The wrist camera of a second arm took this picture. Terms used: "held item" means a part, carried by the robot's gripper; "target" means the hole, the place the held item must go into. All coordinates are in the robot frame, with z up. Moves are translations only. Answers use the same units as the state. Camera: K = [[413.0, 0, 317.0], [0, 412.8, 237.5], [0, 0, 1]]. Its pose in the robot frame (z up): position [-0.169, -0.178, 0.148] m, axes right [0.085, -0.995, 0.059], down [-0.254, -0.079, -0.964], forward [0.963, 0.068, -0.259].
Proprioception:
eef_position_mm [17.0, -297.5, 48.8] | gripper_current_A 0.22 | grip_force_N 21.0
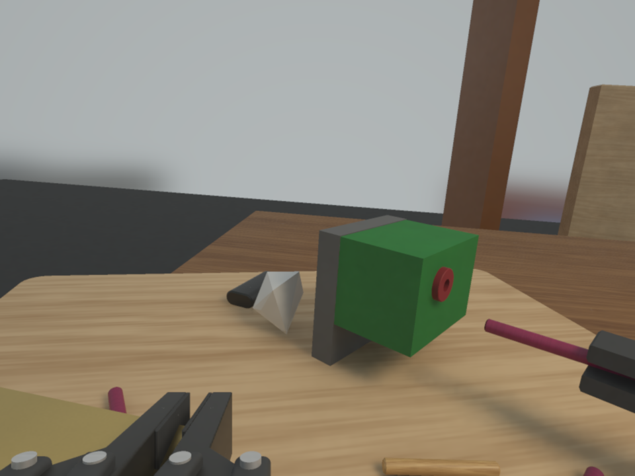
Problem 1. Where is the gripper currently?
[17.0, -297.5, 48.8]
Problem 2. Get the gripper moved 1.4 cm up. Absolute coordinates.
[17.0, -297.5, 62.8]
